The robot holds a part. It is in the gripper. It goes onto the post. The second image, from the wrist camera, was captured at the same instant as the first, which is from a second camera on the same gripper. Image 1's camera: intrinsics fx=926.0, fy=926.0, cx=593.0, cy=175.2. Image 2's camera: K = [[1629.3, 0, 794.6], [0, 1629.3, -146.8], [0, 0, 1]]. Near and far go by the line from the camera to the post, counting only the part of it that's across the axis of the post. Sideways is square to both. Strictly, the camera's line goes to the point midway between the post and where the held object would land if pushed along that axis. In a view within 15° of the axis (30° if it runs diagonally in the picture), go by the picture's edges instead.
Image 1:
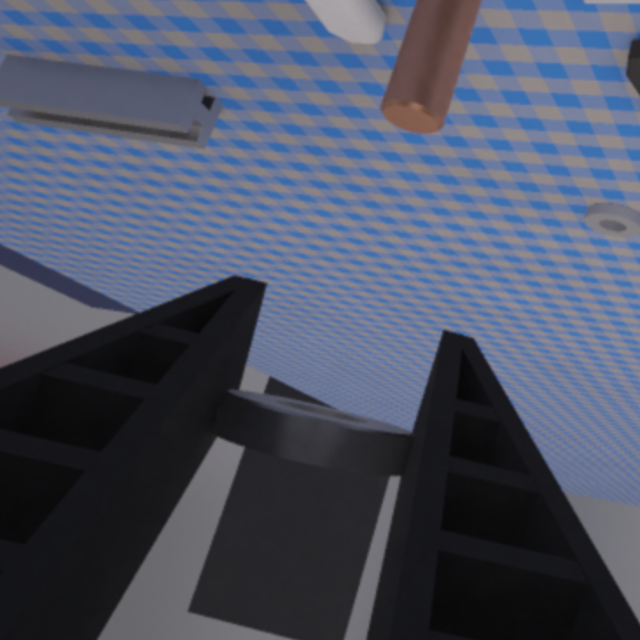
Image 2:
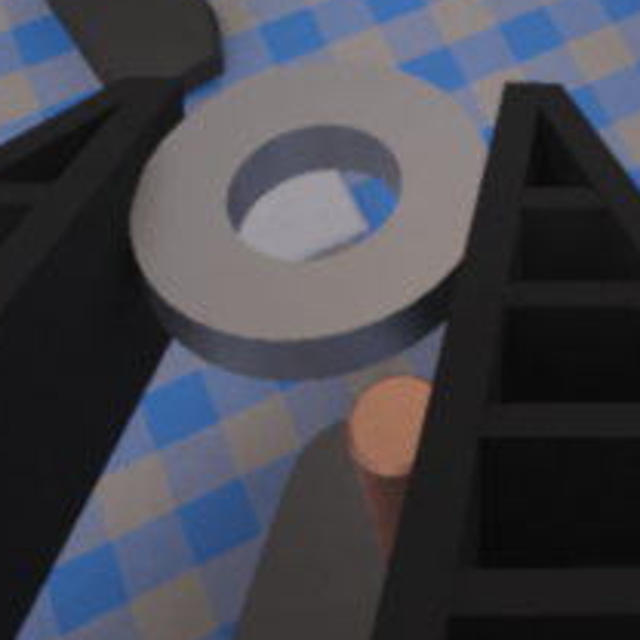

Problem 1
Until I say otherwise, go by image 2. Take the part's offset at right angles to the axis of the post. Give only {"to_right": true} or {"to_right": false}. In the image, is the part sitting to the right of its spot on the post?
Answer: {"to_right": false}
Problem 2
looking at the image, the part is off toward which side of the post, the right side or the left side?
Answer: the left side
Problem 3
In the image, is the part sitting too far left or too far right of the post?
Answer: Left
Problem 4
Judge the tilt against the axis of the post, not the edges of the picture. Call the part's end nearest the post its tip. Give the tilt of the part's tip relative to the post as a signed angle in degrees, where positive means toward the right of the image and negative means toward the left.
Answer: -3.2°
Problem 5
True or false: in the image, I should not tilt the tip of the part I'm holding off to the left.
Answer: True
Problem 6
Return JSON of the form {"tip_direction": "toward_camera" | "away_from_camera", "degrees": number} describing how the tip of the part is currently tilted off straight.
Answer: {"tip_direction": "toward_camera", "degrees": 9.7}
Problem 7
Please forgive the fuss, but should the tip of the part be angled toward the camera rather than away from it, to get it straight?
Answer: No
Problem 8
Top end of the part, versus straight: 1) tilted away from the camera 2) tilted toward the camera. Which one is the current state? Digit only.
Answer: 1
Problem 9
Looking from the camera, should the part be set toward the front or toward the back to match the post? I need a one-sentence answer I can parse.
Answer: It should be set toward the back.
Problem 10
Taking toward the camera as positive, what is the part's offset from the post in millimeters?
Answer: 2.3 mm
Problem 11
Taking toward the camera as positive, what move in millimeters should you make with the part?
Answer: -2.3 mm
